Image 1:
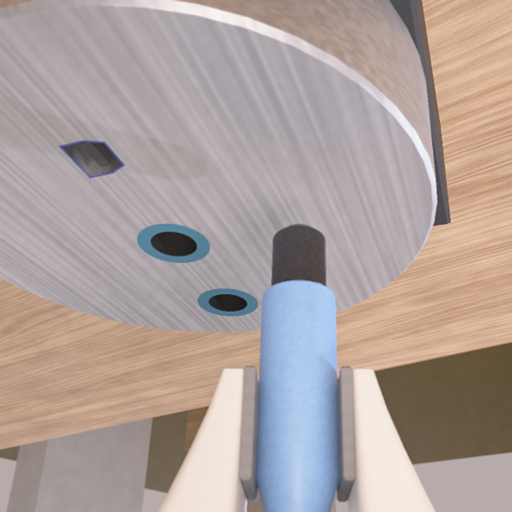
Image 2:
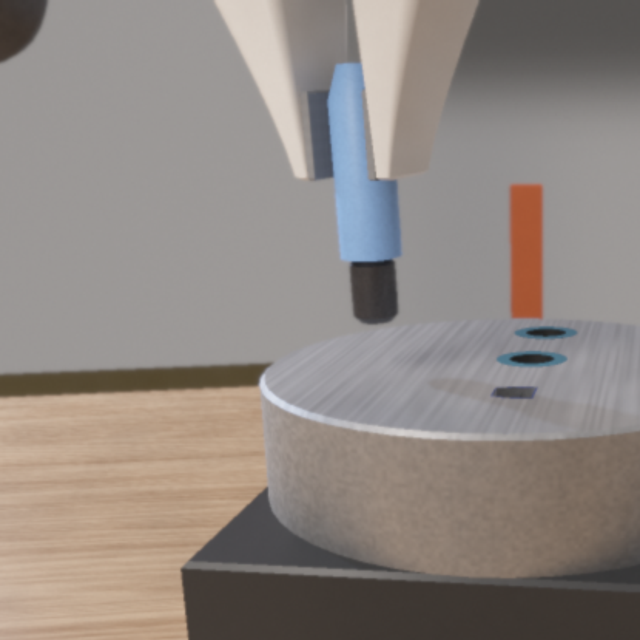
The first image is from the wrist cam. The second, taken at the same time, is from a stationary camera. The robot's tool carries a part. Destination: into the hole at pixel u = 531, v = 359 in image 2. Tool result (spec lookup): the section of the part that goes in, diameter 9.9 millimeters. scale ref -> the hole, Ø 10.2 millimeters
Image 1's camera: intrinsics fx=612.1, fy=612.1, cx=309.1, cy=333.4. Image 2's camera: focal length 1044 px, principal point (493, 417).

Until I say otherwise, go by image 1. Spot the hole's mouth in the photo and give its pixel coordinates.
(174, 244)
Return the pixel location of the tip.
(299, 235)
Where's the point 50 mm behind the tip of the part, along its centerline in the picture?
(297, 507)
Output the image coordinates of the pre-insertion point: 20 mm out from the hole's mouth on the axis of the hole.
(164, 325)
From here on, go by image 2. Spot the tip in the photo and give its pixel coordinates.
(376, 320)
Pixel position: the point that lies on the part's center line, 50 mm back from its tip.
(358, 78)
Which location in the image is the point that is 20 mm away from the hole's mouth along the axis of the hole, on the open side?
(531, 269)
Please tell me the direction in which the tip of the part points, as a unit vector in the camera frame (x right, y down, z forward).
[0.04, 0.95, 0.31]
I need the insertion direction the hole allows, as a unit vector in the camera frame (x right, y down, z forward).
[0.02, 0.96, 0.28]
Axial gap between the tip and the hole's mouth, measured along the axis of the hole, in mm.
10 mm
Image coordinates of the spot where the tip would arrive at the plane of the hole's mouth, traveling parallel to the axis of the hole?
(378, 366)
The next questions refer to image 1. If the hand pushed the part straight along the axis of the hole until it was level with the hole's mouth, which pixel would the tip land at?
(299, 191)
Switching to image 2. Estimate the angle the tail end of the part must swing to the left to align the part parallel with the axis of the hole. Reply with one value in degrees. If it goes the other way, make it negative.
-1
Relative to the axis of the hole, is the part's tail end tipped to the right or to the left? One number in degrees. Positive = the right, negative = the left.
-1
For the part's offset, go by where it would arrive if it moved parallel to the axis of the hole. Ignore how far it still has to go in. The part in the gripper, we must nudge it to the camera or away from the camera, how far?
Away from the camera, 4 mm.
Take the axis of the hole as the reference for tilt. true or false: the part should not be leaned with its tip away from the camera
true
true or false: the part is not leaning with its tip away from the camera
false
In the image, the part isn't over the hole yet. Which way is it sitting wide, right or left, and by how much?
Left, 34 mm
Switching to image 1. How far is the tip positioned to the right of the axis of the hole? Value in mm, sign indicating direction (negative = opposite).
25
